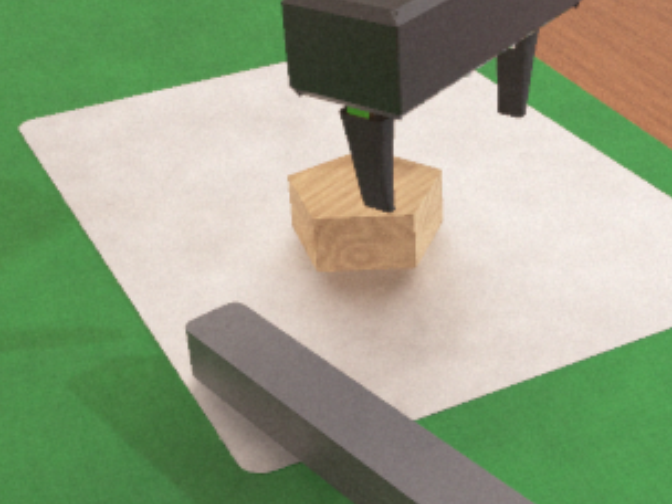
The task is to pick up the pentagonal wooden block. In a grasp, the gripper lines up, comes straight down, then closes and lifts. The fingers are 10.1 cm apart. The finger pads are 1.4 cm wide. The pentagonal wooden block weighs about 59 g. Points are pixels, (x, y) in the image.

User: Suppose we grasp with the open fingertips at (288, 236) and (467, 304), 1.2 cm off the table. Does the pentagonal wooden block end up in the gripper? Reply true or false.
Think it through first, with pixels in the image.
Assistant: Way in: clear.
The fingers overlap it by 1.6 cm from their tips.
They only catch its edge, so the first finger pushes it aside.
Answer: false
